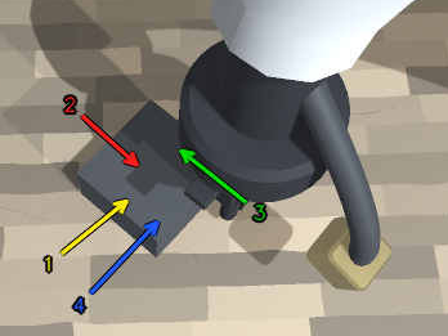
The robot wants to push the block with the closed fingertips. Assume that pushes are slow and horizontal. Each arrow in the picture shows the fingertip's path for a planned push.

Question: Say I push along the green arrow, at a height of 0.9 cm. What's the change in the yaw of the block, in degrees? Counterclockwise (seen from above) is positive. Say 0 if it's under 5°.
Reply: 33
